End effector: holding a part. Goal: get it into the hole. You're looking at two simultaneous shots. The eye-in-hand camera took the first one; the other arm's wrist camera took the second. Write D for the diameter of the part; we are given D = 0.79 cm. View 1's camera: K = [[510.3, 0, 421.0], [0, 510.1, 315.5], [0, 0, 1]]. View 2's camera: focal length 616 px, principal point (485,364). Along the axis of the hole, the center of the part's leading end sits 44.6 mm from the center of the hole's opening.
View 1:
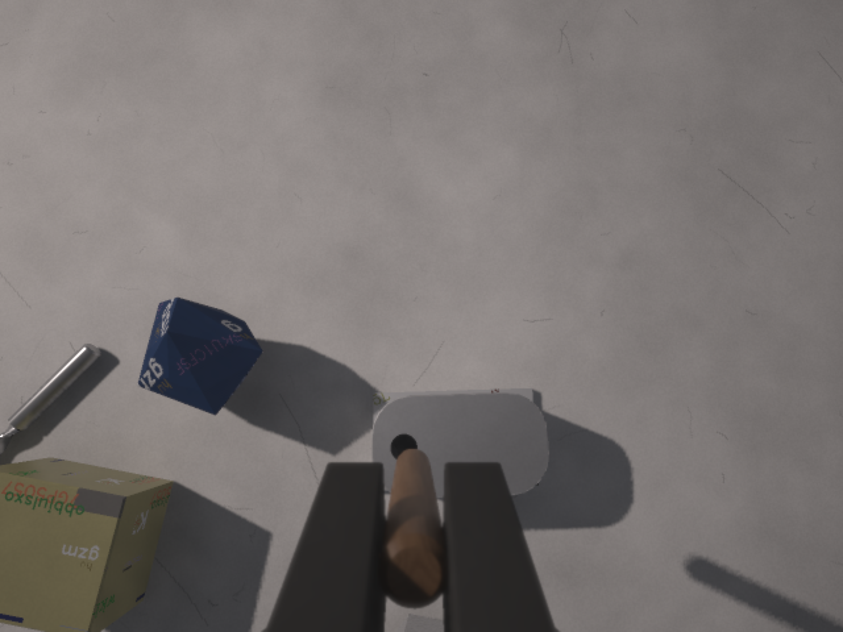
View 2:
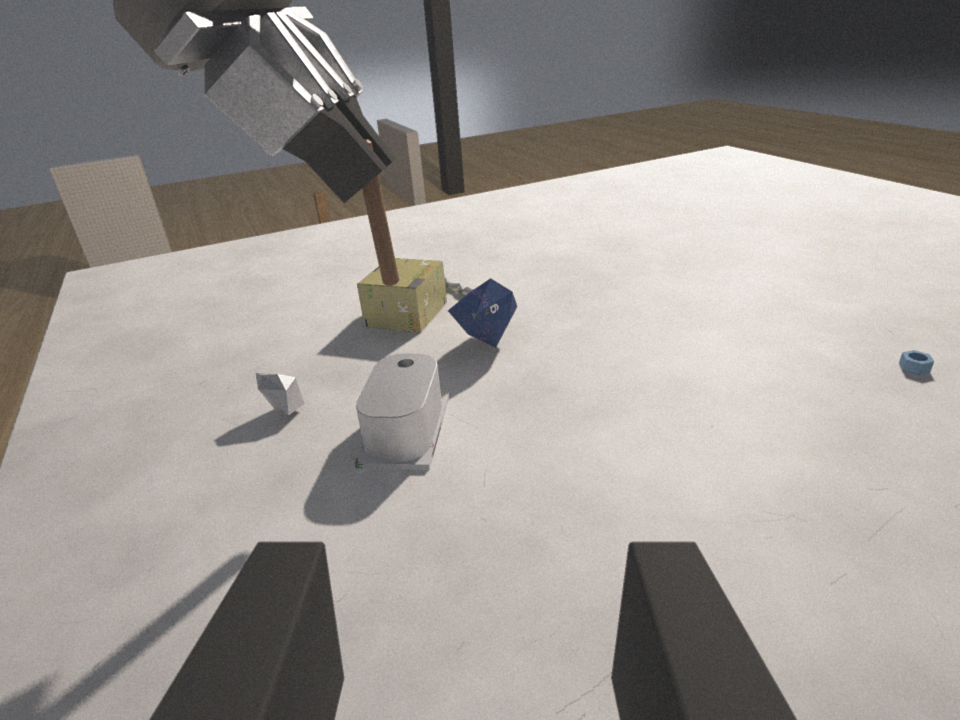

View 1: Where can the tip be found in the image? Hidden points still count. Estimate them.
(412,465)

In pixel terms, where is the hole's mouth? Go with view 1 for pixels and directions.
(403,447)

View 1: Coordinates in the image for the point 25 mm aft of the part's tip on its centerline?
(413,491)

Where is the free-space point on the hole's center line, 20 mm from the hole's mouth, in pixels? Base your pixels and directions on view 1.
(401,454)

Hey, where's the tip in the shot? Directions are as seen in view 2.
(391,283)

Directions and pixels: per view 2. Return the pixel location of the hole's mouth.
(405,363)

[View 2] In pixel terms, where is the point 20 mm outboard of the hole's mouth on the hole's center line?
(400,327)

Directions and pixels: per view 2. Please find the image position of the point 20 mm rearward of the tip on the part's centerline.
(382,241)

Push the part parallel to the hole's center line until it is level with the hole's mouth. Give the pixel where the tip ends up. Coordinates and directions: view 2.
(404,366)

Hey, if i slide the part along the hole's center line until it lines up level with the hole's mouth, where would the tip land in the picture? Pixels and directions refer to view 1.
(414,447)

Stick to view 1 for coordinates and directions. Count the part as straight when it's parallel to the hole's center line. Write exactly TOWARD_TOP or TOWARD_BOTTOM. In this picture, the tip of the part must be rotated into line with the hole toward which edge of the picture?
TOWARD_BOTTOM

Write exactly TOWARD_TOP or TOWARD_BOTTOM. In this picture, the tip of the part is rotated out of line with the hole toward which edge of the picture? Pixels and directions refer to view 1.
TOWARD_TOP

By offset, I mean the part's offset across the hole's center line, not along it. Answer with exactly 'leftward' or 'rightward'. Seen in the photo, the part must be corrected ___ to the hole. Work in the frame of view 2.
rightward

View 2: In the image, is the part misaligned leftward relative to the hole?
Yes
